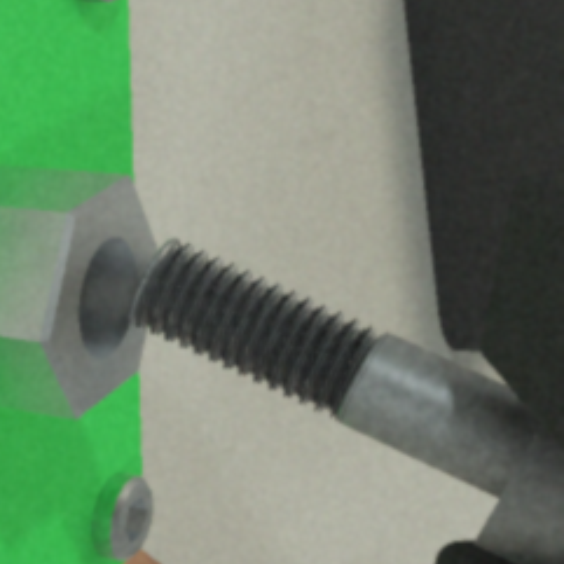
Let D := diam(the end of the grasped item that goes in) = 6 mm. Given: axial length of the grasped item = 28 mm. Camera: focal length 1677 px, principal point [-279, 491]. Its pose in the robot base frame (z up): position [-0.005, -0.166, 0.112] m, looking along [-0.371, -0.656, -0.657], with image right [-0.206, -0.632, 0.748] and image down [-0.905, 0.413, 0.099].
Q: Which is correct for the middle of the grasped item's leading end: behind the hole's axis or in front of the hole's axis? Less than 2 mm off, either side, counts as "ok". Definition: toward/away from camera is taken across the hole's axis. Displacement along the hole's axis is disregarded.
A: behind

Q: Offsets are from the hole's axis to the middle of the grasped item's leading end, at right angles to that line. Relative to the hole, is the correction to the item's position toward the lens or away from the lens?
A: Toward the lens

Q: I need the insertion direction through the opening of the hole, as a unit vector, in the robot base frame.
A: [0.09, 0.00, -1.00]

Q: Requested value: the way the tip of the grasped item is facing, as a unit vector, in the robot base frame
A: [0.45, 0.07, -0.89]

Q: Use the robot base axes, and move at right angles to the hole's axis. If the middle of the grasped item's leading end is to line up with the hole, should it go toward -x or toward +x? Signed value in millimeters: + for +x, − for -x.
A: -0.1
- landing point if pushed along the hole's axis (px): [134, 278]
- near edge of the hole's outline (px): [80, 295]
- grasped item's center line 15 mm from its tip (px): [387, 388]
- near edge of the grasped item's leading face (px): [139, 281]
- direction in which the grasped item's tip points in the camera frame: [-0.80, -0.46, 0.37]

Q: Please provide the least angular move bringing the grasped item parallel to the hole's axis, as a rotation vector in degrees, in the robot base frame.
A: [-4, 21, 0]
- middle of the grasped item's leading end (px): [151, 280]

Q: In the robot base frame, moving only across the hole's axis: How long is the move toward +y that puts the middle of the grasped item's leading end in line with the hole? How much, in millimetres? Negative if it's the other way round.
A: 3.3
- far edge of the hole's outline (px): [135, 301]
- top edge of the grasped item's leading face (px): [173, 235]

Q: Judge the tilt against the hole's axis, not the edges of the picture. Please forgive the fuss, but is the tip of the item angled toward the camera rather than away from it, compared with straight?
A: Yes

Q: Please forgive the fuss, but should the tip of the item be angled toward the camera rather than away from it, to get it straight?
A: No

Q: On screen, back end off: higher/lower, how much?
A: Lower, 18°

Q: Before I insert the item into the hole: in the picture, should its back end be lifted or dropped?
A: Lifted
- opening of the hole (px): [108, 298]
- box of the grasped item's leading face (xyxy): [127, 235, 175, 323]
